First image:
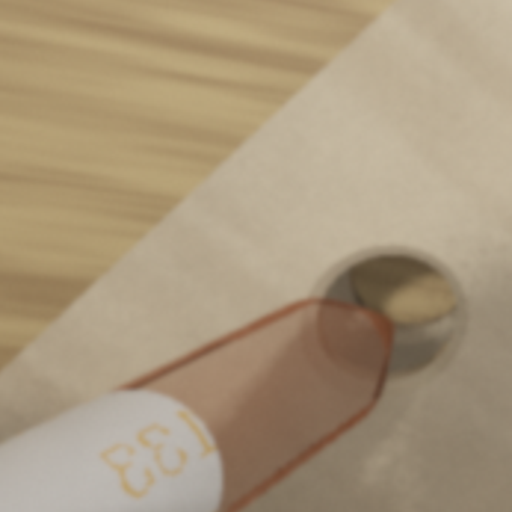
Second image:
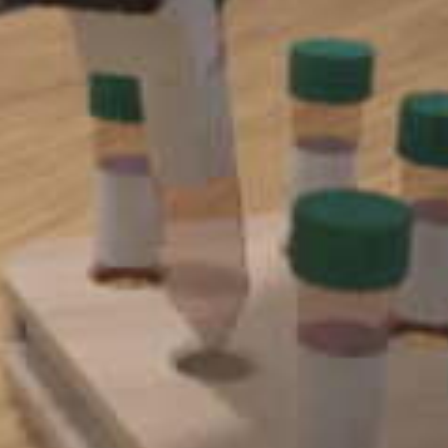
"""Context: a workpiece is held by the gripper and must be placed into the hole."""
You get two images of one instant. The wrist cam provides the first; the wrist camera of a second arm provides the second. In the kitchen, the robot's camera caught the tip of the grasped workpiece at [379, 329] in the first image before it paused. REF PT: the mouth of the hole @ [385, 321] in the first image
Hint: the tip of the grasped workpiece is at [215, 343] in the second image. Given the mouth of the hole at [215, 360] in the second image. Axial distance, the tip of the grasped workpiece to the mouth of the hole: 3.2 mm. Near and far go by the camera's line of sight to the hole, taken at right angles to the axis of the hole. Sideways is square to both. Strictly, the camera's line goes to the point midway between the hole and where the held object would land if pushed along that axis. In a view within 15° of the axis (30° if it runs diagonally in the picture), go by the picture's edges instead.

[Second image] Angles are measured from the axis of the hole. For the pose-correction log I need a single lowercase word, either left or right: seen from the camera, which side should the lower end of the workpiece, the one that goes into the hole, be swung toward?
left
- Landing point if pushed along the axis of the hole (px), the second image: [214, 360]
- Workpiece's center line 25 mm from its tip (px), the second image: [201, 225]
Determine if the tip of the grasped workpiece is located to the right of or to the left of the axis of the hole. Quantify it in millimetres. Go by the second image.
Left, 0.2 mm
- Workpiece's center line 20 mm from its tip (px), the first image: [267, 397]
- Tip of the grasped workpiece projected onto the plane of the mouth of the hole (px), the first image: [384, 320]
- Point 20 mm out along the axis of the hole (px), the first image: [350, 387]
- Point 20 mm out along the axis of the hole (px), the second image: [220, 251]
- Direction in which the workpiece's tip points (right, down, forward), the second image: [0.14, 0.78, 0.61]
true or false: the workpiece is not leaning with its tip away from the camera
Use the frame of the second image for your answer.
false
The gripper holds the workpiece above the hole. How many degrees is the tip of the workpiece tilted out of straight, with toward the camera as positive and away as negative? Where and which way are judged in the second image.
-16.1°
